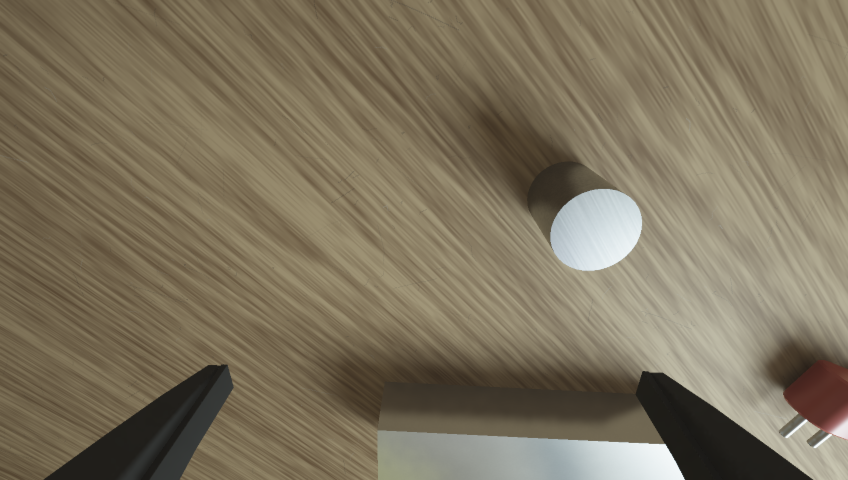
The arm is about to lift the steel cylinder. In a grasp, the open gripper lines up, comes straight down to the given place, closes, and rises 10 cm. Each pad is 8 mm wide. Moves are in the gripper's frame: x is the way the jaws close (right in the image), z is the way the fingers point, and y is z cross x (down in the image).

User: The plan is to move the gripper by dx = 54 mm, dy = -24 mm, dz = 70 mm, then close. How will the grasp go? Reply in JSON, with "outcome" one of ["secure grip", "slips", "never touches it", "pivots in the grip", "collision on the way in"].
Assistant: {"outcome": "secure grip"}

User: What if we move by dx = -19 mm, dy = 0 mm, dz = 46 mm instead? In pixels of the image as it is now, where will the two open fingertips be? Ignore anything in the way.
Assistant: [239, 283] and [526, 286]

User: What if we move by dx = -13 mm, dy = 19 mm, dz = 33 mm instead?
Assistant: [249, 347] and [544, 352]
